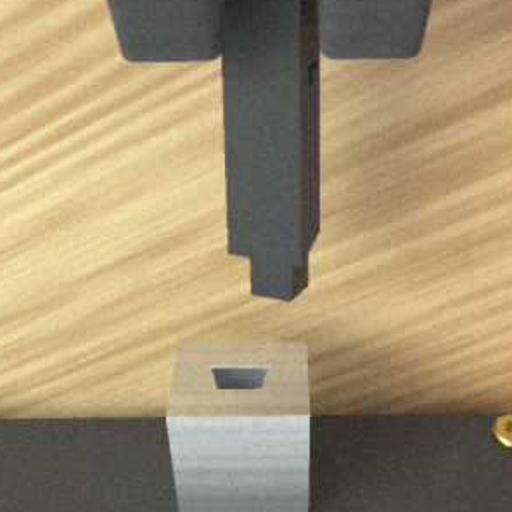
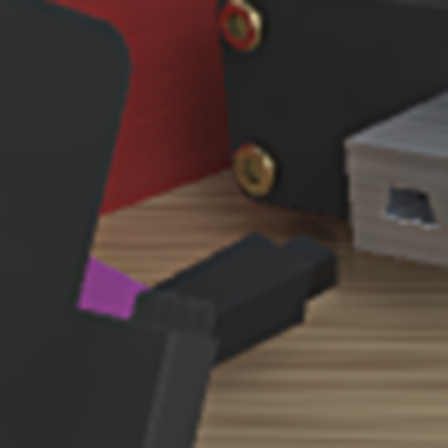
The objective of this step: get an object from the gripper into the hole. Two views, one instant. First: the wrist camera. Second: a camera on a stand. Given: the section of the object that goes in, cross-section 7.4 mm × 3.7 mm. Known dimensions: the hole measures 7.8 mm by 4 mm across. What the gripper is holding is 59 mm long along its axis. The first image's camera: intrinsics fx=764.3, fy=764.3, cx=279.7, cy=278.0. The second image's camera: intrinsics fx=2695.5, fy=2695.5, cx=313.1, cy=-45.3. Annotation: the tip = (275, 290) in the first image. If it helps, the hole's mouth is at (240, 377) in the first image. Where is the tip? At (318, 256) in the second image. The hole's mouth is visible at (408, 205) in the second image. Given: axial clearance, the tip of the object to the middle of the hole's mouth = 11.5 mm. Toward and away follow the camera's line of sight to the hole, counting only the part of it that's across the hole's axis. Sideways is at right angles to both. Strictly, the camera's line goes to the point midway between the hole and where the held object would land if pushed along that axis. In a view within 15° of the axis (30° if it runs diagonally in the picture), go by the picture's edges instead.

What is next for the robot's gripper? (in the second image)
Roll the object 18.3 degrees counterclockwise, as seen from its back end. Shift the object 6 mm to the near side. Then guide it straight in.
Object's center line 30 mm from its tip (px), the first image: (271, 51)
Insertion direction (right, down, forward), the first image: [0.01, 0.81, 0.59]
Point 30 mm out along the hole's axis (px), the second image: (243, 290)
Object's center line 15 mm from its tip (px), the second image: (233, 300)
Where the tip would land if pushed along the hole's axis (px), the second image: (378, 225)
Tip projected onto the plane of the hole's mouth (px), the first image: (276, 359)

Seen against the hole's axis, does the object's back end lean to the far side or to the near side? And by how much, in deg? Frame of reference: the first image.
0.0 degrees
